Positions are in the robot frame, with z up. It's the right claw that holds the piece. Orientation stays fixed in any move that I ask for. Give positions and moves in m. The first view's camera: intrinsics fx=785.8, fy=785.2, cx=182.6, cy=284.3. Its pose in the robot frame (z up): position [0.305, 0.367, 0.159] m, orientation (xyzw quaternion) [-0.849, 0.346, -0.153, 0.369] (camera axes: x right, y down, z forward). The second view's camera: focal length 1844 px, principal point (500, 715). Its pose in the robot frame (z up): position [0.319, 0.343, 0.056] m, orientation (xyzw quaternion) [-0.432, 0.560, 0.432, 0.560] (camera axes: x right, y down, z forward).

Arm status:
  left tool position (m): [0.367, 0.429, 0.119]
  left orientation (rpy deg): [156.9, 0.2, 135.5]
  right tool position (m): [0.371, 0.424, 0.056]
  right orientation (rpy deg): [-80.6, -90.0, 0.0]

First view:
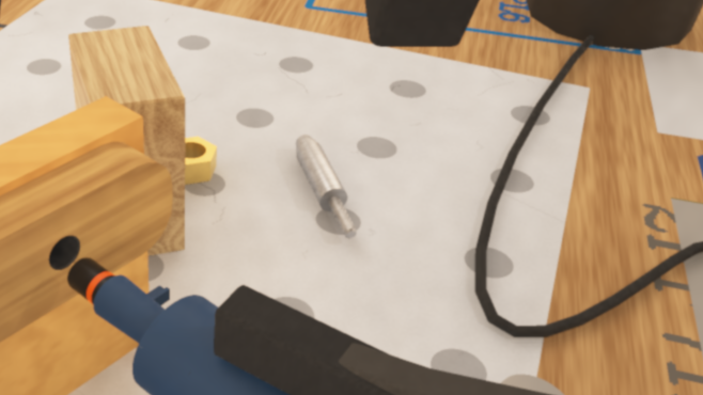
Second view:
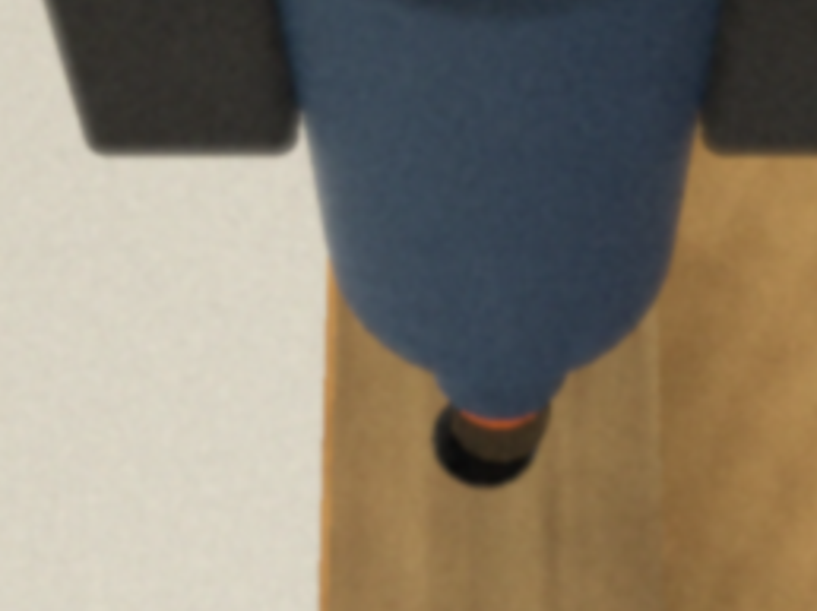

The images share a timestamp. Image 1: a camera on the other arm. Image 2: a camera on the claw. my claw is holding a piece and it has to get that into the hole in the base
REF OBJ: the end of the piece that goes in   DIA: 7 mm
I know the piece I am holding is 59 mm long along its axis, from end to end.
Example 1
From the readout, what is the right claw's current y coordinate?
0.424
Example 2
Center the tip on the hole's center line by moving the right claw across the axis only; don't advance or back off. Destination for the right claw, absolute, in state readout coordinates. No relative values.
[0.372, 0.424, 0.057]
